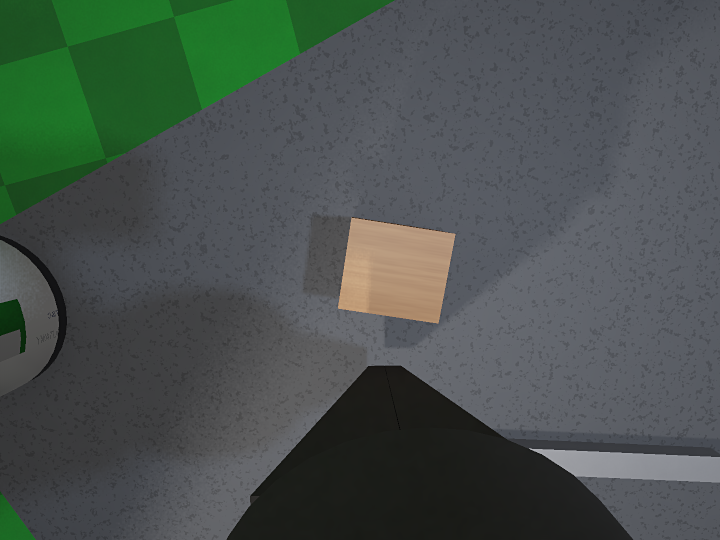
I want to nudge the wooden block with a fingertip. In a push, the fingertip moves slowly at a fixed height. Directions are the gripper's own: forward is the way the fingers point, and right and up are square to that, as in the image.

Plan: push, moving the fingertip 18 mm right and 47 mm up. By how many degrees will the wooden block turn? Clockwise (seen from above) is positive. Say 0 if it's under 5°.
-33
